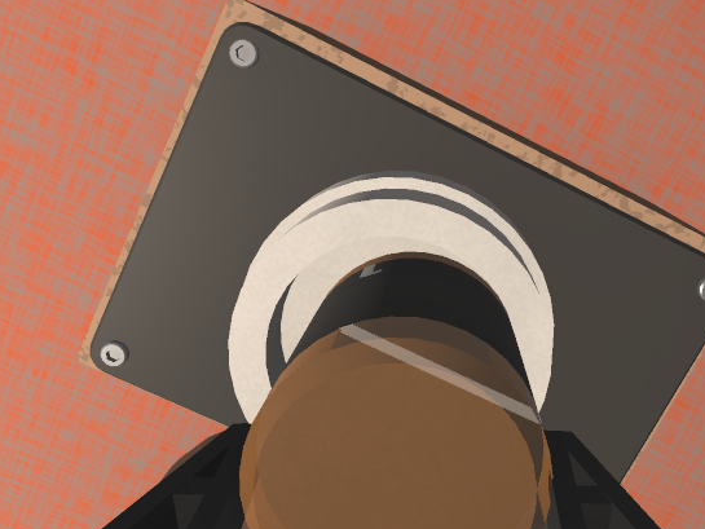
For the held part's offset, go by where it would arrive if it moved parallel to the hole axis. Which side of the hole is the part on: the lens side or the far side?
the lens side
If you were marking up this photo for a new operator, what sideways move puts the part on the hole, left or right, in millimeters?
Left, 3.3 mm
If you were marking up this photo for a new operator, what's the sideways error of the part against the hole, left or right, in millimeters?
Right, 3.3 mm
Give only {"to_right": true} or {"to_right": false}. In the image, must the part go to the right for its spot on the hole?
{"to_right": false}
